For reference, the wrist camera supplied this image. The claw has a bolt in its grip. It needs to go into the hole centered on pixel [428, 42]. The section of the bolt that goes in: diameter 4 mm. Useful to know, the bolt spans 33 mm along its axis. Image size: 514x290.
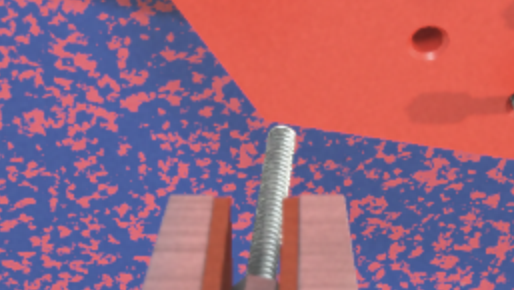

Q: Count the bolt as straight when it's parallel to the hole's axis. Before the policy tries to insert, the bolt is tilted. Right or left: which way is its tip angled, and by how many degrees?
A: Right, 11 degrees
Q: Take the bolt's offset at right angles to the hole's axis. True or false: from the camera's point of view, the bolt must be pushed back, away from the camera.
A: False
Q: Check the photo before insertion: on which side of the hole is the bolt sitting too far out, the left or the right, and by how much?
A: The left, 24 mm
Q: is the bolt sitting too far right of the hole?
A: no
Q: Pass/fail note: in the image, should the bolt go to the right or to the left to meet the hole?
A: To the right
